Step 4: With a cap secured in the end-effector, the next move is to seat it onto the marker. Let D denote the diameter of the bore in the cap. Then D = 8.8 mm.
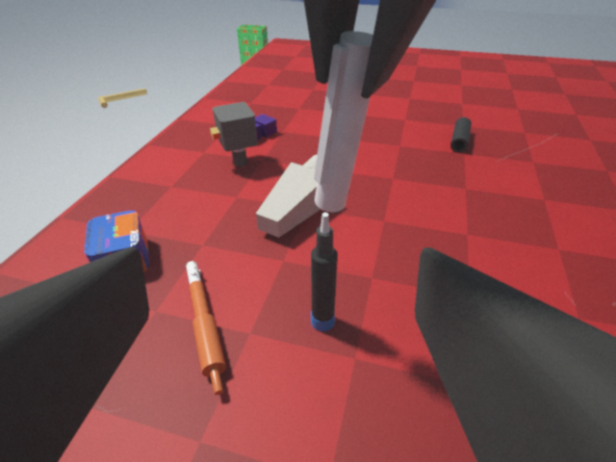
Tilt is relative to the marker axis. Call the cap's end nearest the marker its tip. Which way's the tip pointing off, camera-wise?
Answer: Away from the camera.
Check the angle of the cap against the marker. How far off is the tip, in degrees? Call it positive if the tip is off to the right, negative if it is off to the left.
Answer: -7°
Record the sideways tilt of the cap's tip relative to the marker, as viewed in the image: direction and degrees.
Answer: Left, 7°
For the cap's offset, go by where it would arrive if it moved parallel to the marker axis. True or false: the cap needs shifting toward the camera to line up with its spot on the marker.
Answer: False
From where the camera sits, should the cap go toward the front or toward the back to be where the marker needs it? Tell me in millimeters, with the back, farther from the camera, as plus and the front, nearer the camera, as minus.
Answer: +3 mm
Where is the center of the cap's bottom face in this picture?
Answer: [330, 202]
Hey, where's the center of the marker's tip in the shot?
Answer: [325, 214]
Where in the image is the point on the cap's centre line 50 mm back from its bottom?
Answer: [356, 67]
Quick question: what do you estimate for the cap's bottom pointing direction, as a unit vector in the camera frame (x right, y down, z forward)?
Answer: [-0.11, 0.71, 0.69]
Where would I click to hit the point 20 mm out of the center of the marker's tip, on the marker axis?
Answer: [326, 170]
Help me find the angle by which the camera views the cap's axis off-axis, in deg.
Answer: 51°
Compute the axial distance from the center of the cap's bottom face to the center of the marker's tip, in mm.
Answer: 9 mm
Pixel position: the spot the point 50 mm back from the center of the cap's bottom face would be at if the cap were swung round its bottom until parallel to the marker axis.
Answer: [334, 62]
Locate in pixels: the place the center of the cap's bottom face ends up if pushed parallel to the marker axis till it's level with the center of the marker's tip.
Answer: [329, 220]
